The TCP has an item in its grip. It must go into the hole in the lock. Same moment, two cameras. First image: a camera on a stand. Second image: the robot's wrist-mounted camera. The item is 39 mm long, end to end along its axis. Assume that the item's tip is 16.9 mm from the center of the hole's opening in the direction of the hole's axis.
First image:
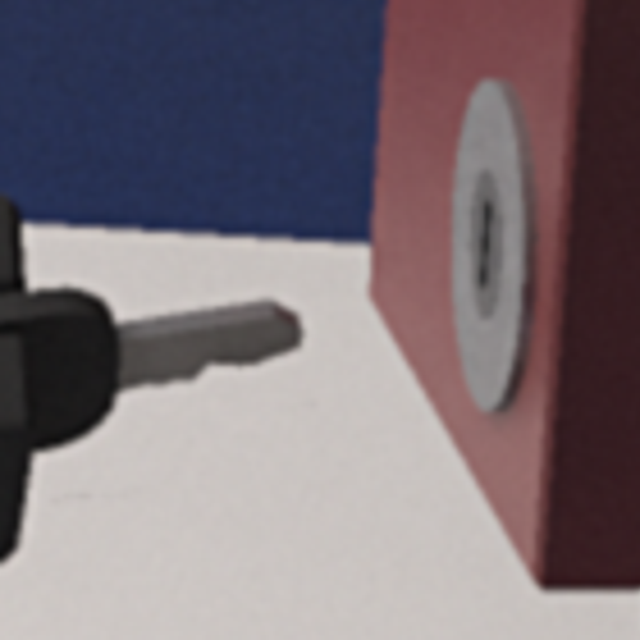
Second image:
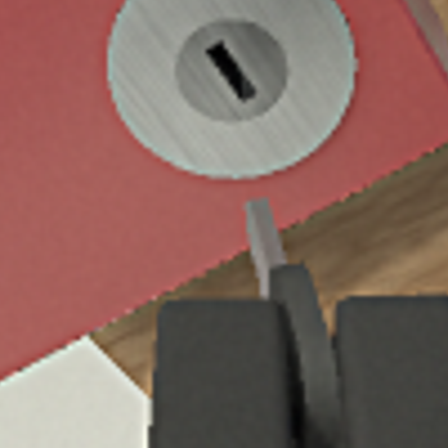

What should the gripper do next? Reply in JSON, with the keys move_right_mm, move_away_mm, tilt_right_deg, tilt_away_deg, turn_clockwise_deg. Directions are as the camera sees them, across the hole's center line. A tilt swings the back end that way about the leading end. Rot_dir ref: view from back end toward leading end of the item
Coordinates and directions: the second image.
{"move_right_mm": -2.4, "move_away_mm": -10.0, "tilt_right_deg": -9, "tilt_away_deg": -4, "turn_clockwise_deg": -32}
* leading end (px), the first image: (299, 330)
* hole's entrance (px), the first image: (486, 244)
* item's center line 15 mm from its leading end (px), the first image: (147, 354)
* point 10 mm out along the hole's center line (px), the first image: (383, 243)
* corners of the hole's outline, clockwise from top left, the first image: (486, 196), (492, 204), (485, 292), (480, 284)
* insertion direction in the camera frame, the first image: [0.98, 0.04, 0.19]
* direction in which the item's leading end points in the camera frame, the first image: [0.96, -0.11, 0.26]
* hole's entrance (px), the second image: (231, 72)
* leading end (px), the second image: (254, 211)
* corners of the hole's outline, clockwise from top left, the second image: (204, 50), (220, 40), (258, 93), (242, 102)
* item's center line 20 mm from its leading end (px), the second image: (285, 323)
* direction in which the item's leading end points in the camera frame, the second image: [-0.18, -0.67, 0.72]
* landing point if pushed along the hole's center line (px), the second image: (251, 140)
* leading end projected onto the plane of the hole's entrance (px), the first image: (472, 331)
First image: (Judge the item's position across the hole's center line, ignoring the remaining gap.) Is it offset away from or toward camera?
Away
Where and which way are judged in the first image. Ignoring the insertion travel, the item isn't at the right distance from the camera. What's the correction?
Bring it closer to the camera.
